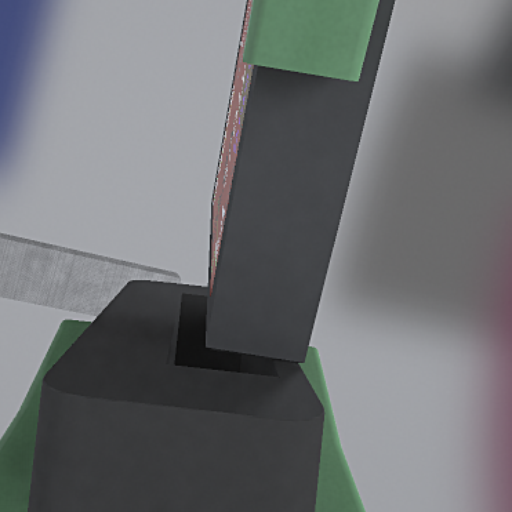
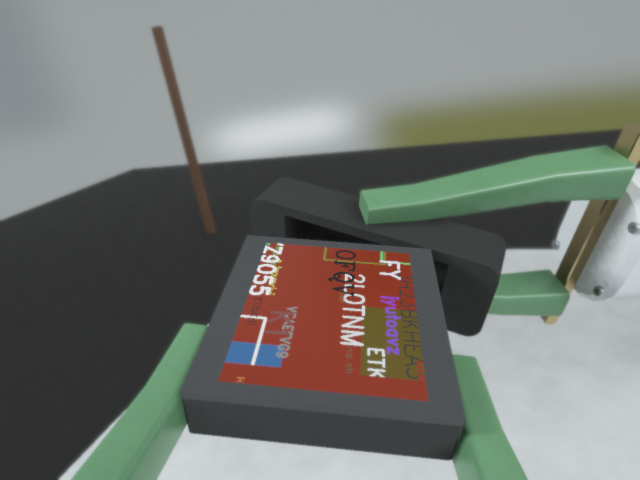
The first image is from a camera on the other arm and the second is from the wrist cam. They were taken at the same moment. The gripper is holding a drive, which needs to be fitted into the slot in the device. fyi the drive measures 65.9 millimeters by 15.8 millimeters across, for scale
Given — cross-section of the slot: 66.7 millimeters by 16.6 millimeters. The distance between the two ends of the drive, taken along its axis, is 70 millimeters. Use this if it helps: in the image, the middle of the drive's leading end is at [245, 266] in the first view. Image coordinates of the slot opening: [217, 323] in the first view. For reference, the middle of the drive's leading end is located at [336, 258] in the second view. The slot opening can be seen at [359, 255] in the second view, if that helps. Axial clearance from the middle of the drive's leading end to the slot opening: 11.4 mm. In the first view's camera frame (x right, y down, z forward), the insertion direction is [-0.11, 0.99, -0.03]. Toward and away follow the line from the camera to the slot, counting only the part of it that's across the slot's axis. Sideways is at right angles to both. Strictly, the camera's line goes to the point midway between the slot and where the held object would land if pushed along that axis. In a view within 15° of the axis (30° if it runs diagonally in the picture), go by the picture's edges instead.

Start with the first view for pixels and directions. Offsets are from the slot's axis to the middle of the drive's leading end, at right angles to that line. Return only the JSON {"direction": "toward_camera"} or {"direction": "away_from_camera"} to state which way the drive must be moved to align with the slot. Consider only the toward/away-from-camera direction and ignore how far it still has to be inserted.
{"direction": "toward_camera"}
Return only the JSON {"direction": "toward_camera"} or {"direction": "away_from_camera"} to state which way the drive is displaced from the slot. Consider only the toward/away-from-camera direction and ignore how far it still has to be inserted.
{"direction": "away_from_camera"}
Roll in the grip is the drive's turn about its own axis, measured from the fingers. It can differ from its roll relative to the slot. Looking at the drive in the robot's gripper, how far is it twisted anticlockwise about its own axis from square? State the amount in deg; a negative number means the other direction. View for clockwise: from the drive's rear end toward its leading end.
2
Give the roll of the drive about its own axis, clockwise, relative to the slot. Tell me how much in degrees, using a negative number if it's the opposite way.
-1
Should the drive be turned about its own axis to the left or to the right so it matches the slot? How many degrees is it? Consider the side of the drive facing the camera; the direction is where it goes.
Left, 1°
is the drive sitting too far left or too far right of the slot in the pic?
too far right
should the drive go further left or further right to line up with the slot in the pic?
further left
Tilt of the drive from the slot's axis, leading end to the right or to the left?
Left
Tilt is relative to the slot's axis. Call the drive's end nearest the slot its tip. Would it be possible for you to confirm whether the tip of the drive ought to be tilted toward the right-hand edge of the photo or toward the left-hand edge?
It ought to be tilted toward the right-hand edge.
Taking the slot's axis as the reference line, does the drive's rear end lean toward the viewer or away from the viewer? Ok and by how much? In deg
Toward, 20°
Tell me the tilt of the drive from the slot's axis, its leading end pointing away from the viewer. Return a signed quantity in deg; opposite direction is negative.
20
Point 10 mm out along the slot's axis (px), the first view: [222, 273]
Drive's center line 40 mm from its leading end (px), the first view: [284, 76]
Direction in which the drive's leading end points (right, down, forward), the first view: [-0.15, 0.94, 0.32]
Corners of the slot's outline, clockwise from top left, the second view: [284, 215], [448, 264], [439, 298], [285, 247]
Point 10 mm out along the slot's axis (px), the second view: [349, 270]
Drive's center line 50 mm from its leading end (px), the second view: [325, 363]
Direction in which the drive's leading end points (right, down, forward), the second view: [0.09, -0.54, 0.83]
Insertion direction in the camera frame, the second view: [0.43, -0.53, 0.73]
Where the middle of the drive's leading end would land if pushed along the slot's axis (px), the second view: [348, 241]
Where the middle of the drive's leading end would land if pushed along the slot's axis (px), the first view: [240, 321]
